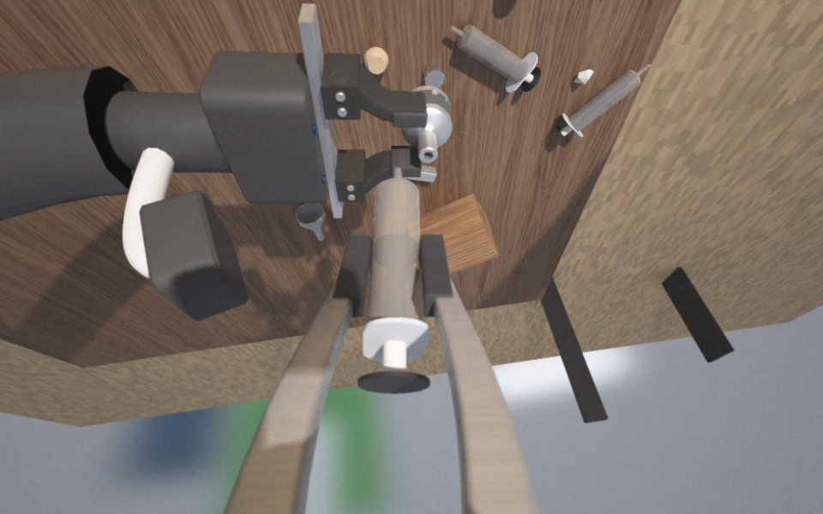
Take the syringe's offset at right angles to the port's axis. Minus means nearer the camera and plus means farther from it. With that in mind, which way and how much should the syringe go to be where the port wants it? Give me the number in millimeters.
+1.3 mm
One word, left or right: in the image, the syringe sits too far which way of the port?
left
